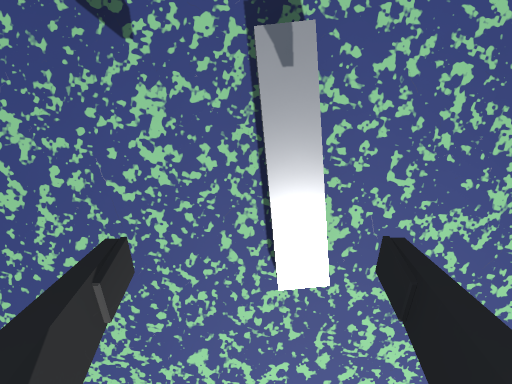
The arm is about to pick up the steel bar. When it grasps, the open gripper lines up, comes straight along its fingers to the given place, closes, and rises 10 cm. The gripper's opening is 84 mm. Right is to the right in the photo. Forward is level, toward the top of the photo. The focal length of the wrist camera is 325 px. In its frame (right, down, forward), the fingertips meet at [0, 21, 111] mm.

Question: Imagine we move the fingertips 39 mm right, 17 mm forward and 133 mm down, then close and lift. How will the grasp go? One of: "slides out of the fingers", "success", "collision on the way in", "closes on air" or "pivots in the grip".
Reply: success

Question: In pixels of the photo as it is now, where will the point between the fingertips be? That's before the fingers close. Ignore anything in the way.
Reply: [307, 157]

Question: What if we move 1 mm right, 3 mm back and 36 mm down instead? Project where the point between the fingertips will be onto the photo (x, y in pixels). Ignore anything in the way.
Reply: [257, 227]

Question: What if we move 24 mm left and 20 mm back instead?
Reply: [186, 306]

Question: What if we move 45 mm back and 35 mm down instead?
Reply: [255, 311]

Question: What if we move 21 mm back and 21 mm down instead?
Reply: [255, 281]
